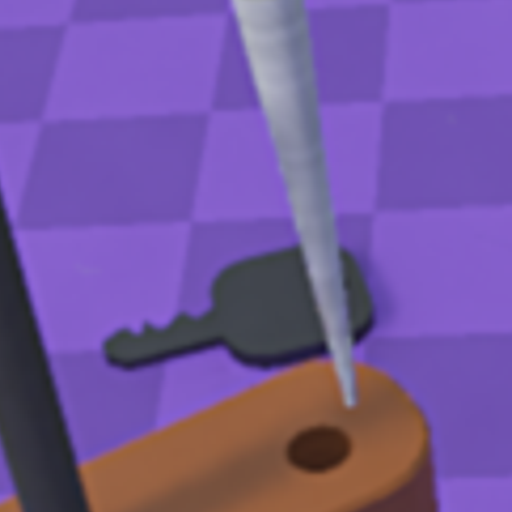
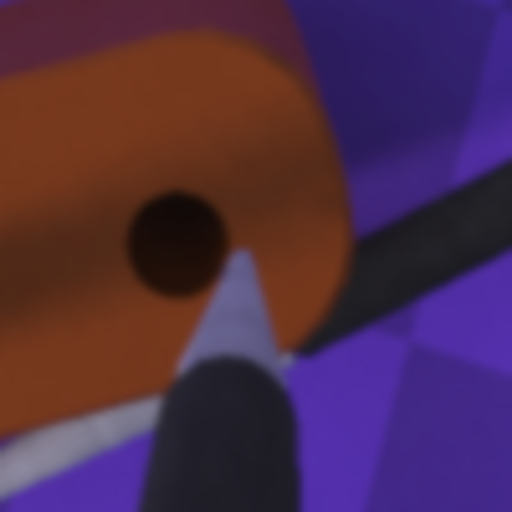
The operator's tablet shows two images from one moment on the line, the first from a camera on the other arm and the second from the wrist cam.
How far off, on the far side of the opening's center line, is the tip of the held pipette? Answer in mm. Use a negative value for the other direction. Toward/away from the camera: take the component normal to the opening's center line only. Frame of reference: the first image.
+1
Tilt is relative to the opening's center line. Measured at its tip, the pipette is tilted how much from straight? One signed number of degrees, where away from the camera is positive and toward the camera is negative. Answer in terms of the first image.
-3°
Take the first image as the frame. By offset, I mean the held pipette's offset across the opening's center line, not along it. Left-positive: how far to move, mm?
4 mm
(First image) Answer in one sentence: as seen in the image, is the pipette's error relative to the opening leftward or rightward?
Its error is rightward.
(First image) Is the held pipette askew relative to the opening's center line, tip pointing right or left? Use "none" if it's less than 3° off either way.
none
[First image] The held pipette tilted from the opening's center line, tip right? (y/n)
yes
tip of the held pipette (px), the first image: (352, 401)
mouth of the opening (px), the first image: (319, 449)
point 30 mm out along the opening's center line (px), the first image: (282, 233)
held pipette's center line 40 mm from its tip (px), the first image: (286, 82)
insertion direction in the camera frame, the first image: [0.12, 0.72, 0.68]
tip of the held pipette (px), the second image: (241, 260)
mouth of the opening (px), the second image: (177, 245)
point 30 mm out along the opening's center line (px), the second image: (175, 355)
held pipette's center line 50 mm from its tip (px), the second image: (228, 423)
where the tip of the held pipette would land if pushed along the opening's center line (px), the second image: (240, 243)
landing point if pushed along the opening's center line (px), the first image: (357, 438)
